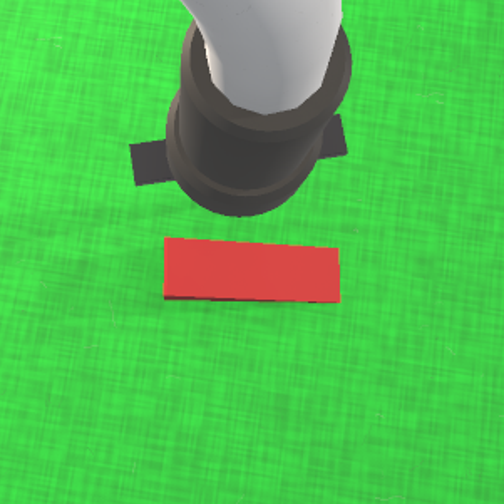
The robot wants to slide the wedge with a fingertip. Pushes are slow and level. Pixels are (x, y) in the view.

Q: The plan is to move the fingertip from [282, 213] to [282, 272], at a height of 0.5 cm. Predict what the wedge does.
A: It slides, and turns clockwise by about 20° (seen from above).
